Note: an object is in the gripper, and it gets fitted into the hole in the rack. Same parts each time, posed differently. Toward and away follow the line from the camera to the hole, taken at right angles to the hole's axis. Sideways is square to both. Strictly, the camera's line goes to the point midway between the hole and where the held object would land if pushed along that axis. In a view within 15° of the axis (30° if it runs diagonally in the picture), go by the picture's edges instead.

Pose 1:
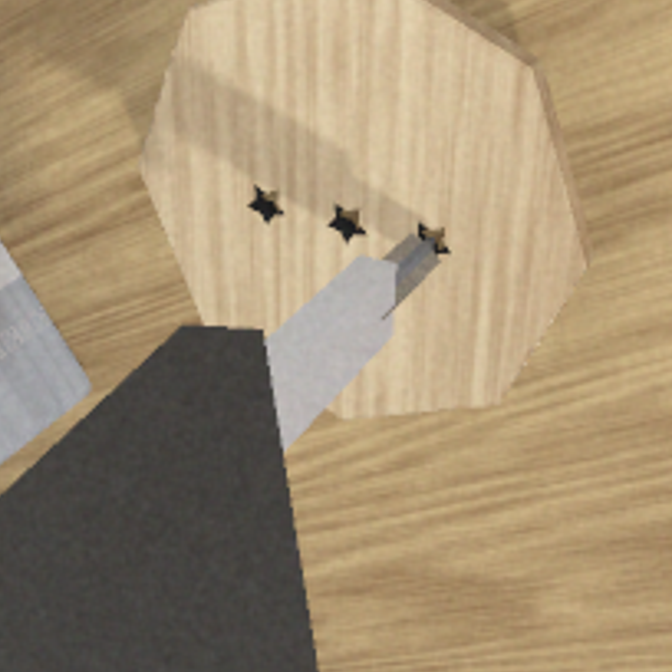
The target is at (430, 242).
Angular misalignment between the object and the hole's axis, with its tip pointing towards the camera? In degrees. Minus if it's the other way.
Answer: 0
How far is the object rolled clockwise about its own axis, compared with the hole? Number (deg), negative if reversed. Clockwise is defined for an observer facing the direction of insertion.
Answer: 0
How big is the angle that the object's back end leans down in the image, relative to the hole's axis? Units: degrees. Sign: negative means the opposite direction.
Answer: 0
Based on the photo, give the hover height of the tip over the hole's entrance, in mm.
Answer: 2.0 mm

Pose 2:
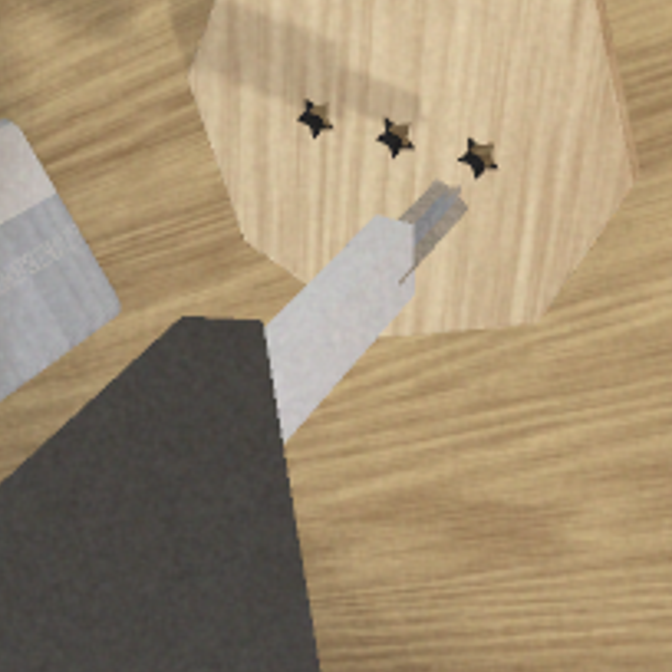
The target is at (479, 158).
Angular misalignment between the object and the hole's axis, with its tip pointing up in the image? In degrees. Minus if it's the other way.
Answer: 9
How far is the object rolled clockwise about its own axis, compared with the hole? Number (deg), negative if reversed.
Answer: -2
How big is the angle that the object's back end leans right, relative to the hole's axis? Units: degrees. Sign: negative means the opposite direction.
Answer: -5
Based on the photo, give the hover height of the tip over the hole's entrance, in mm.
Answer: 10.4 mm

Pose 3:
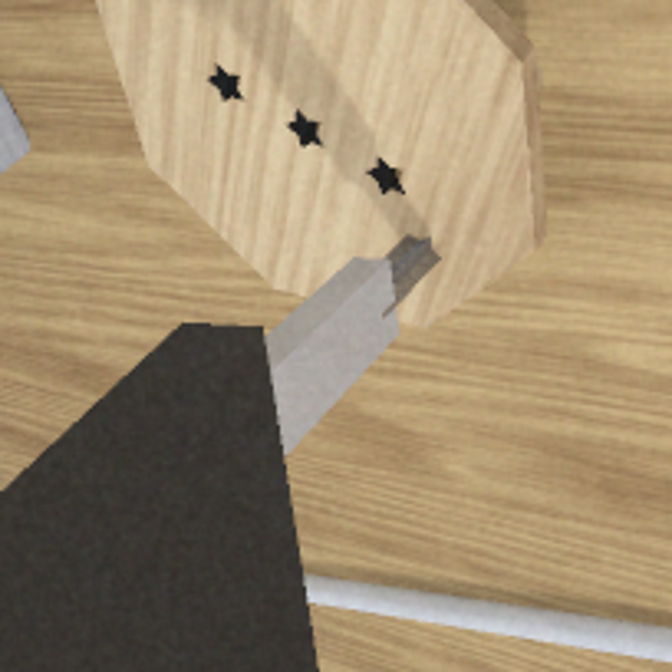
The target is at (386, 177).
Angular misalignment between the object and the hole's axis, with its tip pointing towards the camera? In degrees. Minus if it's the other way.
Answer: -15
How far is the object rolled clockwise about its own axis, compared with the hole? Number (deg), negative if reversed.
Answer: -29
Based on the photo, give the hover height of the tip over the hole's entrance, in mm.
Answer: 0.7 mm

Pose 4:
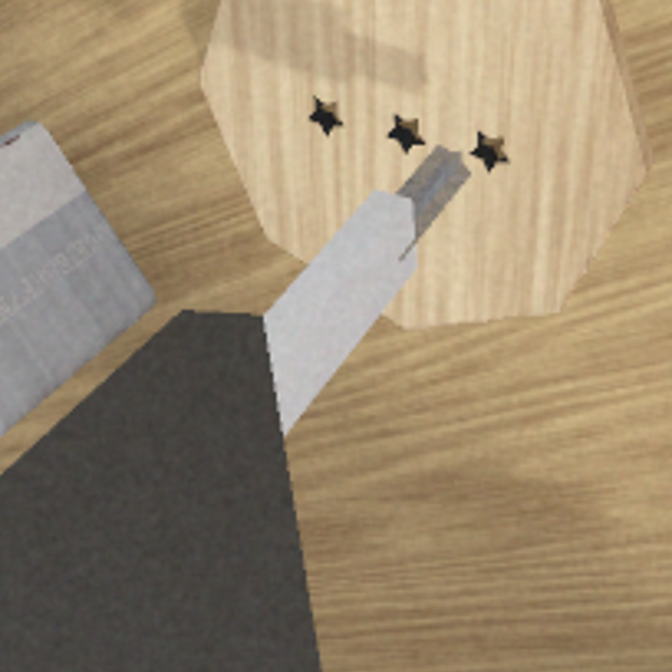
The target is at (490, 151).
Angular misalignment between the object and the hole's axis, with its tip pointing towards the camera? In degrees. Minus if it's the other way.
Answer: 10
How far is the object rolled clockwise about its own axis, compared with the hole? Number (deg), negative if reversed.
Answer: 0
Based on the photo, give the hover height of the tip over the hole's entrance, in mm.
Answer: 10.2 mm

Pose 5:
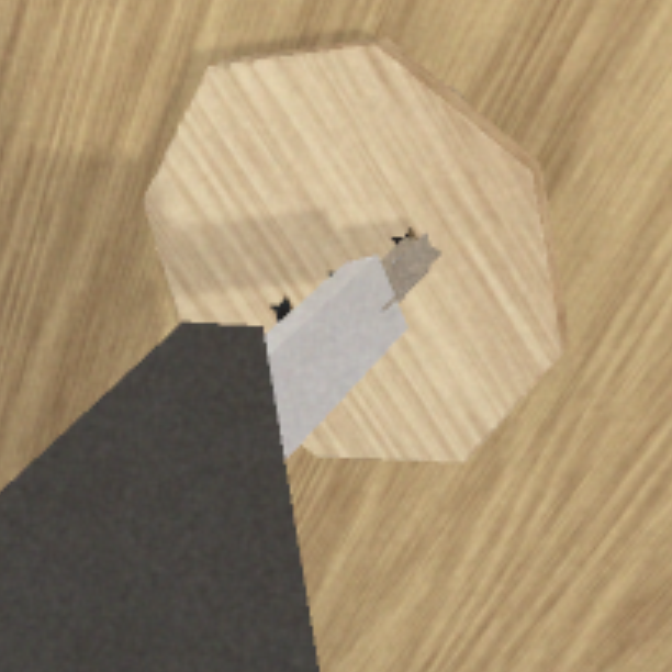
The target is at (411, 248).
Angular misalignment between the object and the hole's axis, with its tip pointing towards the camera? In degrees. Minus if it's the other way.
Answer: 0
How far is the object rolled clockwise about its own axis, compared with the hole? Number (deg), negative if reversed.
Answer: 12
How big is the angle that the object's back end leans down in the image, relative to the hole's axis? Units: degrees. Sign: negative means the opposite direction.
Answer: 0
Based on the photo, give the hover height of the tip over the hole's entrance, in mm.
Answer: 4.6 mm

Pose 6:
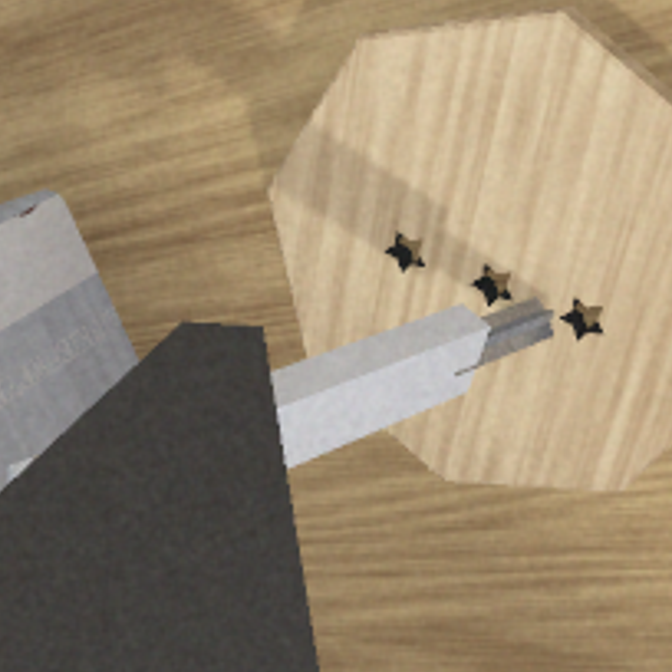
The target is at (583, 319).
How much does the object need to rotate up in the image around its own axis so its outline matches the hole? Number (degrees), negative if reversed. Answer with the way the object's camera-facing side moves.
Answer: 6
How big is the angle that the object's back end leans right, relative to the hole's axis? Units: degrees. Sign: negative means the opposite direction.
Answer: -20
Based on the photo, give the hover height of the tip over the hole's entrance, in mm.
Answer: 0.9 mm
